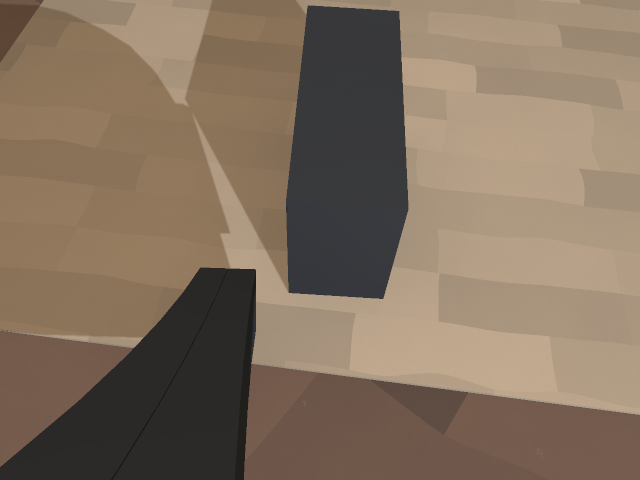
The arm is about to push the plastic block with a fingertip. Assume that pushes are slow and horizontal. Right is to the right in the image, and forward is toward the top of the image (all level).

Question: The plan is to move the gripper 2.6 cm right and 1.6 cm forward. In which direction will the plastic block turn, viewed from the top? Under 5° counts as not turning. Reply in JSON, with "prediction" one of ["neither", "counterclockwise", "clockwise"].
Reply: {"prediction": "counterclockwise"}
